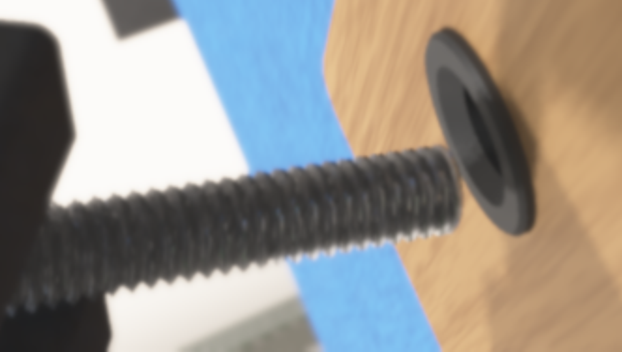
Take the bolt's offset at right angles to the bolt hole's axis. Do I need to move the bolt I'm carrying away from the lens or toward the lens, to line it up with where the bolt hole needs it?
I need to move it away from the lens.

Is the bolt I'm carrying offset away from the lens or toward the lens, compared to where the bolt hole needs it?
It's offset toward the lens.

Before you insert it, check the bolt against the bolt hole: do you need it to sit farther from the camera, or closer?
Farther

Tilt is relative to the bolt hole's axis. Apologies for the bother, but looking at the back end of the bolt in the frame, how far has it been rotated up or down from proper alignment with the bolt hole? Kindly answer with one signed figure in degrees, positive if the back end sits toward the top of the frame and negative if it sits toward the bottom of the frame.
+14°

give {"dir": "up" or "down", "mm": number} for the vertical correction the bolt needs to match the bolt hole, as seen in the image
{"dir": "up", "mm": 2}

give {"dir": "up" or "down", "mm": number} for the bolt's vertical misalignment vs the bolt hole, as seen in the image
{"dir": "down", "mm": 2}

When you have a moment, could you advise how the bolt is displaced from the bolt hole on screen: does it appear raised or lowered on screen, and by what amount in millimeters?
Lowered, 2 mm

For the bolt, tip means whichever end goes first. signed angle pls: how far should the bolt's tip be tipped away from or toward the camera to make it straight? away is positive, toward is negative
-10°
